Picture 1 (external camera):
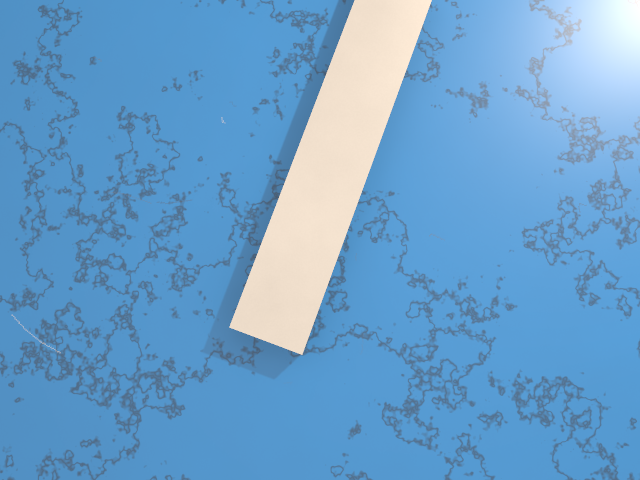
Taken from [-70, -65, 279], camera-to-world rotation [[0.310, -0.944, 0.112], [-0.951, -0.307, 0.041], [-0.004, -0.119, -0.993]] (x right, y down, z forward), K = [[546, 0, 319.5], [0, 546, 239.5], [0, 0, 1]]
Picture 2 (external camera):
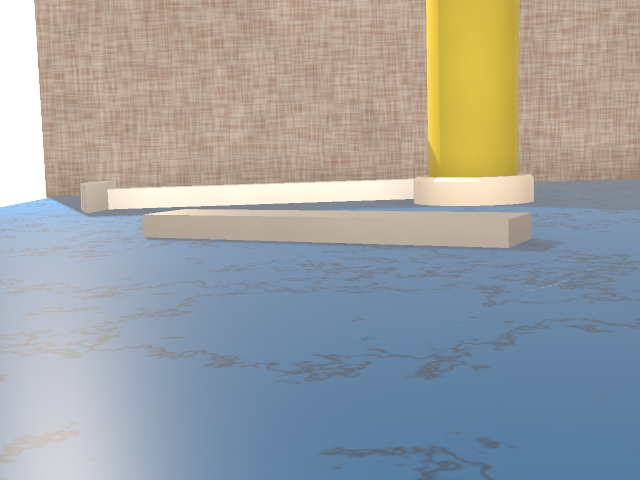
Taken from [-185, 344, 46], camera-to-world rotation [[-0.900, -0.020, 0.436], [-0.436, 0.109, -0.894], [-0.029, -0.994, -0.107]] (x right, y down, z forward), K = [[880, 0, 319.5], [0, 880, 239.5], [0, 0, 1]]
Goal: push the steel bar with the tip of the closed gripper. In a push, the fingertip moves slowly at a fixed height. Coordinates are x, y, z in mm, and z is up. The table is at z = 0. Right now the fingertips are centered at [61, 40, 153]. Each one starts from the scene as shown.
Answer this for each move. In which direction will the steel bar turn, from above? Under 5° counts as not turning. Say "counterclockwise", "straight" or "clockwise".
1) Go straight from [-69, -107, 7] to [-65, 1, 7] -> clockwise
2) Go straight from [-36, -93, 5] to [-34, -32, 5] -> clockwise
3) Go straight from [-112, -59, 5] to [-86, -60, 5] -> straight
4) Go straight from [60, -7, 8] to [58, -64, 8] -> clockwise
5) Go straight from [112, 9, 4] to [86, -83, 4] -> clockwise
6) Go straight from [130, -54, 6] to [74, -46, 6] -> straight
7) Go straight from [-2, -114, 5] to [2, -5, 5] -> clockwise
